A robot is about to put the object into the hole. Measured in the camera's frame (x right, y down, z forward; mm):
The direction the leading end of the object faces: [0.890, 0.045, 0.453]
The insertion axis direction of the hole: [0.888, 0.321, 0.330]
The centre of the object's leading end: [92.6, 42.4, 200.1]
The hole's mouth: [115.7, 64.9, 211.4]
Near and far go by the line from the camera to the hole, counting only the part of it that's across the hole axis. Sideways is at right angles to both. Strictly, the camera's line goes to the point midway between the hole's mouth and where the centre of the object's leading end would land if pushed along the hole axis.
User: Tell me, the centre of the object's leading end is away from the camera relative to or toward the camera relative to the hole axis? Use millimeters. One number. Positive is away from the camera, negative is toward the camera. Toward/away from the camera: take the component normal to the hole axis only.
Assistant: -2.3
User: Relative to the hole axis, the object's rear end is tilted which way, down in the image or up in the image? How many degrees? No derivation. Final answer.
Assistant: 16° down
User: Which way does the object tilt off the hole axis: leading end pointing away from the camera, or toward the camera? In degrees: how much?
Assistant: 7° away
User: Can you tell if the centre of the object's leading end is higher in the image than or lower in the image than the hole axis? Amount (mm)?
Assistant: 13.2 mm higher
